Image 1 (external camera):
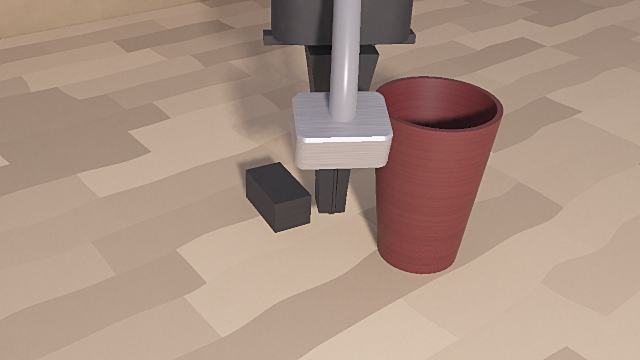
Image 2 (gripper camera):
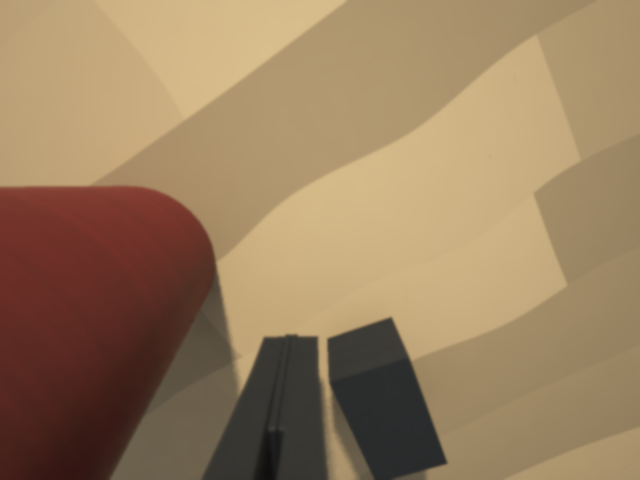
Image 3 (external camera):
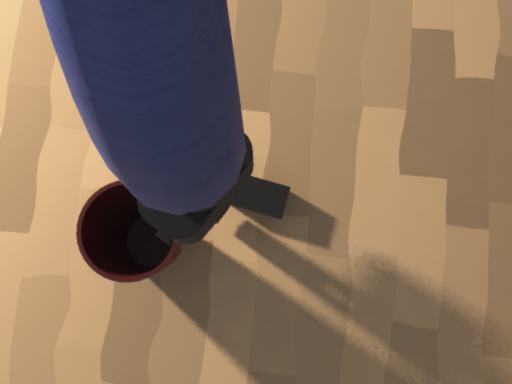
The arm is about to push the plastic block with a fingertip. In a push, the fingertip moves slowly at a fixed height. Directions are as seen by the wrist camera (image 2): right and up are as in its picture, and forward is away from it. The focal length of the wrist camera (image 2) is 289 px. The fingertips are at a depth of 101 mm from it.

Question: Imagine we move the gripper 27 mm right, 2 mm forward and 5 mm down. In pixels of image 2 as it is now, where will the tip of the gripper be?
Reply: [369, 368]

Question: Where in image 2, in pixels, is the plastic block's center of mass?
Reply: [384, 397]

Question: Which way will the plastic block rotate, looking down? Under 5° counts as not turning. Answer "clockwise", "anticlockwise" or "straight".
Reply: clockwise

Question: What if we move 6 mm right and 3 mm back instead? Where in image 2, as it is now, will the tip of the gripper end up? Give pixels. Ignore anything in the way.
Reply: [310, 359]
